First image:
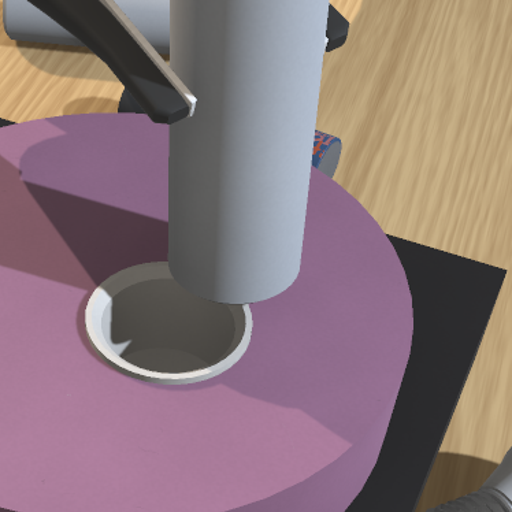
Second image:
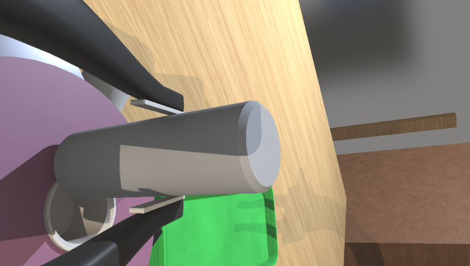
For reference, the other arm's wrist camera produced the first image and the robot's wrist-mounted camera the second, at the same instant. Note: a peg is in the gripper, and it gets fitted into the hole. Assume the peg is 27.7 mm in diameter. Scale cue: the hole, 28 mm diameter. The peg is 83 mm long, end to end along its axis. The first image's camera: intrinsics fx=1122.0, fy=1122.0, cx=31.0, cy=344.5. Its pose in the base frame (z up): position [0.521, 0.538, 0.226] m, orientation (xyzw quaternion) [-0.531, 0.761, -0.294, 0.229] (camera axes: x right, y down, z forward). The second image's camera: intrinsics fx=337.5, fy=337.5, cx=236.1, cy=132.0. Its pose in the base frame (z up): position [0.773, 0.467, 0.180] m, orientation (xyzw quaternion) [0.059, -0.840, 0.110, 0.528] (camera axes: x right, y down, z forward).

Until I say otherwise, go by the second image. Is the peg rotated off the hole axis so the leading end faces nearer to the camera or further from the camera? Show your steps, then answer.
If it were straight, the peg would be seen about 40° from end-on
It's seen about 37° from end-on
Its rear end leans 40 - 37 = 3° nearer to the camera, so its leading end points further from the camera
So: Further
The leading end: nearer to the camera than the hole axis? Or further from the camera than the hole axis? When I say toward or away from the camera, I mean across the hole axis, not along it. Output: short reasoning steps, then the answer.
The second image: leading end at (83, 165), hole at (85, 208)
The first image: leading end at (233, 267), hole at (168, 317)
Let g be the gap along the axis, d the offset away from the second image's camera, and s the offset downward in the second image
s ≈ -18.2 mm
In the second image it looks -1.7 mm out along the axis: 0.65 g + 0.76 d + 0.07 s = -1.7
In the first image it looks 11.6 mm out along the axis: 0.71 g - 0.58 d - 0.4 s = 11.6
Solving: g = 3.3 mm, d = -3.4 mm
So: Nearer
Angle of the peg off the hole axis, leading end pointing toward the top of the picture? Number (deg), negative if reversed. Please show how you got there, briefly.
Leading end at (83, 165)
50 mm back along its center line: (178, 154)
If it were straight, that would be at (183, 153)
The difference has a component of 1.8 px toward the bottom of the picture
At about 2.87 px/mm, that's 1.8 / 2.87 = 0.6 mm
Its rear end leans asin(0.6 / 50) = 1° that way, so its leading end points toward the top of the picture
So: 1
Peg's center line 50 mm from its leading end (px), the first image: (245, 55)
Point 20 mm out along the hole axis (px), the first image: (173, 244)
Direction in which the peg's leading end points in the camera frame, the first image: [0.08, 0.73, 0.68]
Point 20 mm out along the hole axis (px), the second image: (121, 207)
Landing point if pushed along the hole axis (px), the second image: (77, 165)
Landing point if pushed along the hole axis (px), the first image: (231, 278)
